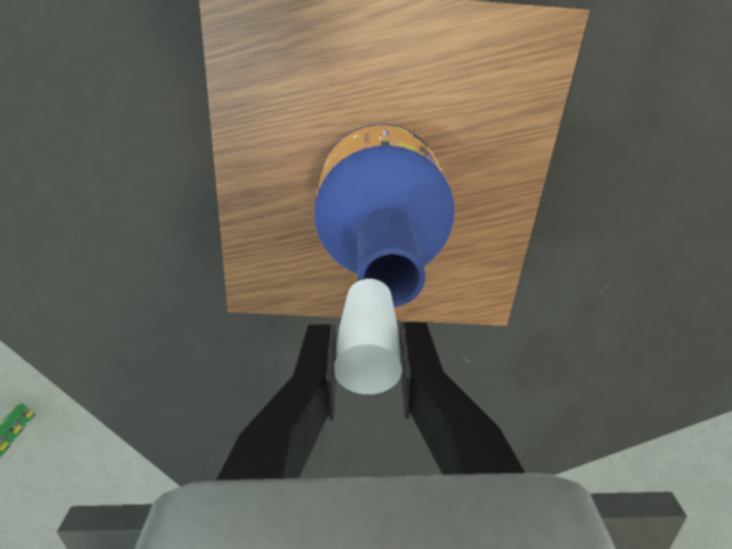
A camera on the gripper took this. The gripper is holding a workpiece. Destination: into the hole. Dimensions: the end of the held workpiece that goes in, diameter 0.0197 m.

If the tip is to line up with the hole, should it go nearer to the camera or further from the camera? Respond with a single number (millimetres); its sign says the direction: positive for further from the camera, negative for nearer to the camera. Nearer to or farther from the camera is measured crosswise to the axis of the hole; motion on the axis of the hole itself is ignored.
-6.2
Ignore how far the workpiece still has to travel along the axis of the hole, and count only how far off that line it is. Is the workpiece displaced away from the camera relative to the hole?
Yes
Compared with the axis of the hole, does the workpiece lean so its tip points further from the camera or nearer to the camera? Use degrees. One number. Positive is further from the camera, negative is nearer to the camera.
-3
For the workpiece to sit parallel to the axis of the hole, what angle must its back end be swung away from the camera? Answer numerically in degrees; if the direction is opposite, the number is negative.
-3
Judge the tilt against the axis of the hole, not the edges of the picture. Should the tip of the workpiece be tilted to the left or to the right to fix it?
The tip should be tilted to the left.
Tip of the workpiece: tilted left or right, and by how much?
Right by 2°
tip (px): x=369, y=297
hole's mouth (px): x=391, y=278
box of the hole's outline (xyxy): [363, 254, 419, 302]
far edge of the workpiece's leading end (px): x=370, y=314
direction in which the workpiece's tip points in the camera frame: [0.02, -0.55, 0.84]
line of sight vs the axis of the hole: 30 degrees
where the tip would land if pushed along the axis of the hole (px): x=369, y=294
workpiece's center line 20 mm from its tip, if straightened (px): x=370, y=329
